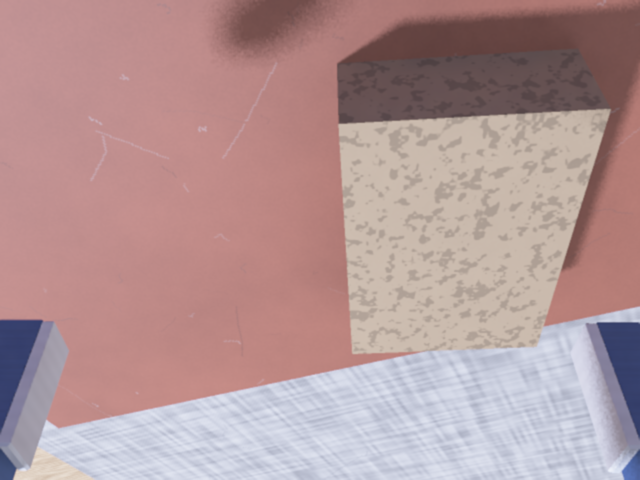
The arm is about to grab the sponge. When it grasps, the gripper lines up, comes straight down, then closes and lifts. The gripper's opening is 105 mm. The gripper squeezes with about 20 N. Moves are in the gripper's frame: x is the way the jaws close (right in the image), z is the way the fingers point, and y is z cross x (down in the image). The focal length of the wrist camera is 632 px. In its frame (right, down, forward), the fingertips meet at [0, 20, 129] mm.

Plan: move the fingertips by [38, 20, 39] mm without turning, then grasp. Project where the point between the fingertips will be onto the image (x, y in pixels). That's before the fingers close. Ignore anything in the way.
[460, 258]

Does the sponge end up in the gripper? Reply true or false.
false

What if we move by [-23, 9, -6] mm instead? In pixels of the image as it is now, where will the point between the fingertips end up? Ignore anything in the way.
[207, 386]

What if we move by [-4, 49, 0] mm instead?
[302, 445]
